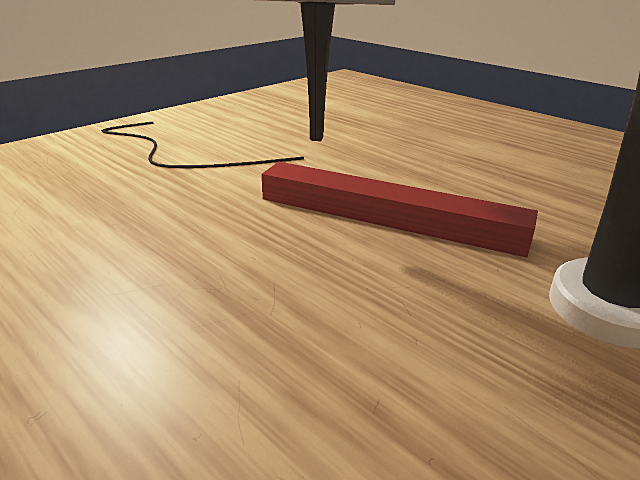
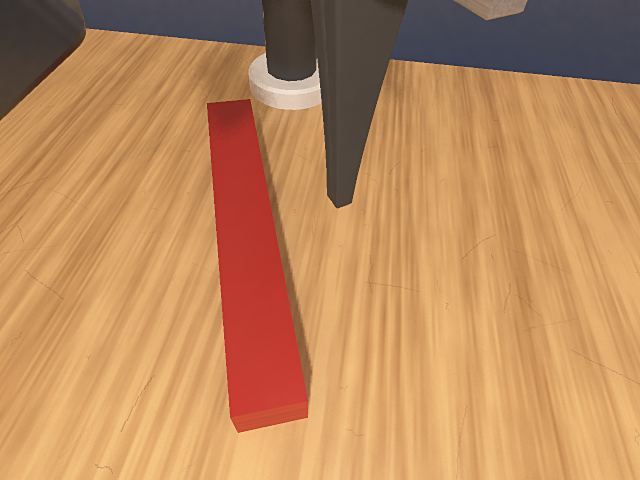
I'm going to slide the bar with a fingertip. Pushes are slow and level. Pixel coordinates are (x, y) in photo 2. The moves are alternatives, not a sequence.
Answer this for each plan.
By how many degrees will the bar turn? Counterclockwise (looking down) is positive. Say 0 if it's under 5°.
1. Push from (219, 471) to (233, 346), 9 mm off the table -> 0
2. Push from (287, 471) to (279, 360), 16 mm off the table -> 0
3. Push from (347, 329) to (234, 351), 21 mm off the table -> -14
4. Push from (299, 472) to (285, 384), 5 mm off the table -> 0
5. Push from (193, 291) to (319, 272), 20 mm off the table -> 27
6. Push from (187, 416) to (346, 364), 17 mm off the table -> 22
